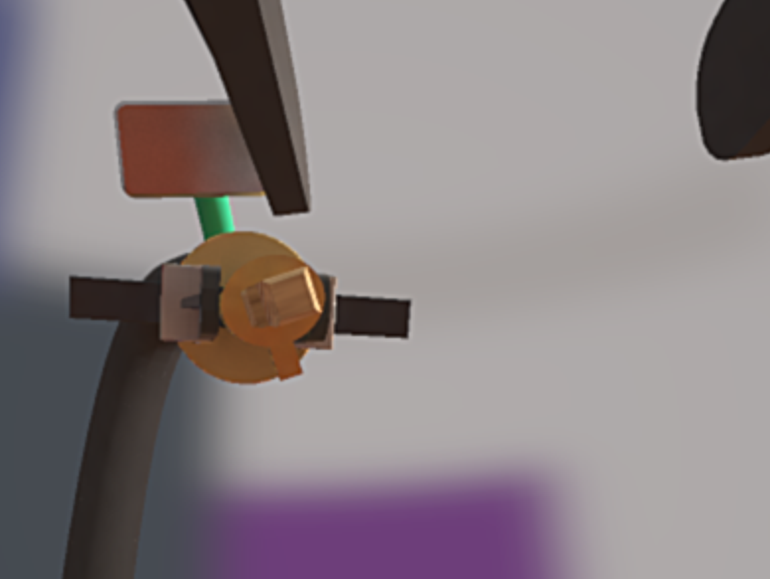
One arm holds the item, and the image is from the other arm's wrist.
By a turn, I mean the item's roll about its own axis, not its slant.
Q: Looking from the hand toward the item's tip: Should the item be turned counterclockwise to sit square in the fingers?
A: Yes

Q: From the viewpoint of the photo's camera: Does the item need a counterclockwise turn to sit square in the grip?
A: No
